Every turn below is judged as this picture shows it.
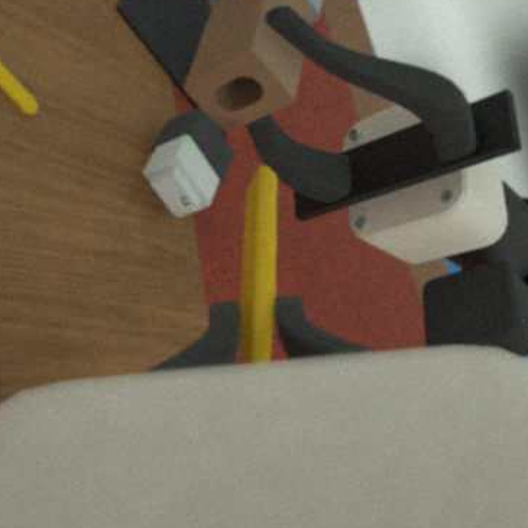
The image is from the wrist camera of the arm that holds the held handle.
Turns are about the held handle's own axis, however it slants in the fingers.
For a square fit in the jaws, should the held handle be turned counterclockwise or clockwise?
Counterclockwise
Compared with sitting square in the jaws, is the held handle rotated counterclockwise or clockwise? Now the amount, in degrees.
27° clockwise
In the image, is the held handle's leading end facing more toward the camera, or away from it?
Away
